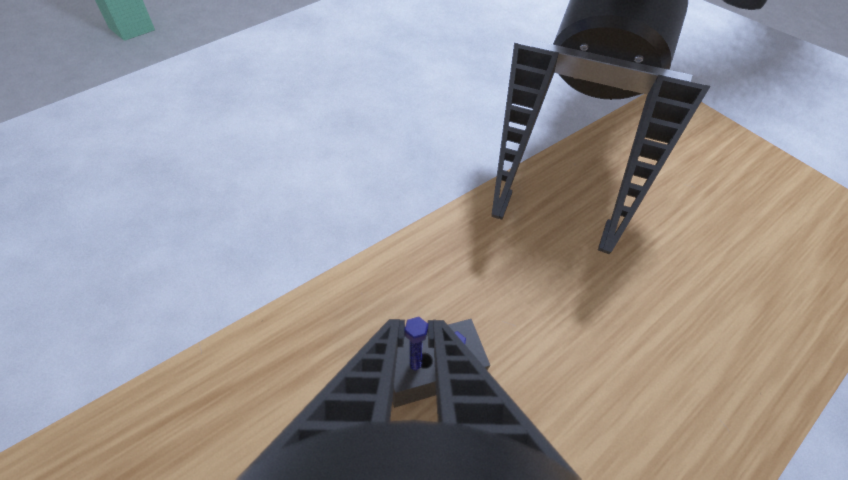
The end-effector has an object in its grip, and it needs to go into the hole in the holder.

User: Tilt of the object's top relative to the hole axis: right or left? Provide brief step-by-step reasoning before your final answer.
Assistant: Tip at (415, 364)
30 mm back along its center line: (416, 336)
If it were straight, that would be at (419, 339)
The difference has a component of 4.3 px left
At about 2.29 px/mm, that's 4.3 / 2.29 = 1.9 mm
Its top leans asin(1.9 / 30) = 4° that way, so its tip points right
Answer: Left
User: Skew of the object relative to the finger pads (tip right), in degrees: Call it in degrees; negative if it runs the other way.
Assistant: 0
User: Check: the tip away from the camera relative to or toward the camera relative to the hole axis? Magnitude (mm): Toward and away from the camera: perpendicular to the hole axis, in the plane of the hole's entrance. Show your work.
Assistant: Tip at (415, 364), hole at (424, 360)
Gap along the axis ≈ 0.4 mm
Pushed straight in, it lands at (415, 365)
Its miss has a component of 6.3 px toward the camera
Scale that way ≈ 1.96 px/mm
Offset = 6.3 / 1.96 = 3.2 mm
Answer: Toward, 3.2 mm
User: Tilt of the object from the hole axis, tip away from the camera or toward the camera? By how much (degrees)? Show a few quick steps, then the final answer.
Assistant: Tip at (415, 364)
30 mm back along its center line: (416, 336)
If it were straight, that would be at (419, 339)
The difference has a component of 2.6 px away from the camera
At about 2.13 px/mm, that's 2.6 / 2.13 = 1.2 mm
Its top leans asin(1.2 / 30) = 2° that way, so its tip points toward the camera
Answer: Toward, 2°
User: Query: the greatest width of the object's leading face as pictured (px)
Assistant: 12 px
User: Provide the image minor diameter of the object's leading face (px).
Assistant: 11 px
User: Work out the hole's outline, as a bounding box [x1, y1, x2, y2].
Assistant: [417, 353, 432, 368]
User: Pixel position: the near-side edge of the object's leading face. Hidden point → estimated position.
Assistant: (414, 370)
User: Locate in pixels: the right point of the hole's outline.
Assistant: (432, 362)
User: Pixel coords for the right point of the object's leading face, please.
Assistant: (421, 366)
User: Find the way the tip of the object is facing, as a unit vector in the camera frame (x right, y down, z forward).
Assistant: [-0.03, 0.64, 0.77]
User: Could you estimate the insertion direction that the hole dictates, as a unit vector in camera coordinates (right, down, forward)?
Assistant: [-0.08, 0.60, 0.80]
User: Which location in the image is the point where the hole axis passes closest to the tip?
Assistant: (424, 360)
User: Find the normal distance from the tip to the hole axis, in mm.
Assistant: 5.2 mm
